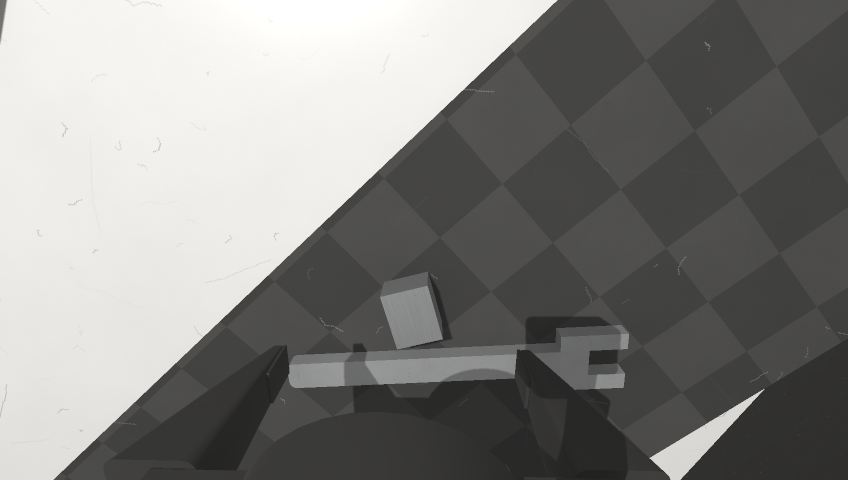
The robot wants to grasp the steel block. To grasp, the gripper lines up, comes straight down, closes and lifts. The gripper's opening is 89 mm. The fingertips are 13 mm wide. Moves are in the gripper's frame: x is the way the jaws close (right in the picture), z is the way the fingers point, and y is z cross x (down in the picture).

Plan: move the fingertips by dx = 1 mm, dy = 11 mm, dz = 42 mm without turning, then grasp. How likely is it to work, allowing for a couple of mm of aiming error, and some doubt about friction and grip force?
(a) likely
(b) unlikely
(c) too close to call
c

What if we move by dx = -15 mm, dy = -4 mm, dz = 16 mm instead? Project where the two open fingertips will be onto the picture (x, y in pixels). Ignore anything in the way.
[266, 328] and [474, 331]

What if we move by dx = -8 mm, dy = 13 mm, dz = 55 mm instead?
[310, 318] and [477, 321]

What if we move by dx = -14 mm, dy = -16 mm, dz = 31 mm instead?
[276, 287] and [473, 290]

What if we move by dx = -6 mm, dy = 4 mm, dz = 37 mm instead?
[302, 320] and [486, 323]

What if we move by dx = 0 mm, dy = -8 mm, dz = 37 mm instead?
[313, 298] and [501, 302]

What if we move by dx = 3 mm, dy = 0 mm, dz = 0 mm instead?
[296, 358] and [523, 363]

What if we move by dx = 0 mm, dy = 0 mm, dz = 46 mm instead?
[319, 304] and [497, 307]

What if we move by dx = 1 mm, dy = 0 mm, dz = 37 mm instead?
[317, 313] and [503, 316]
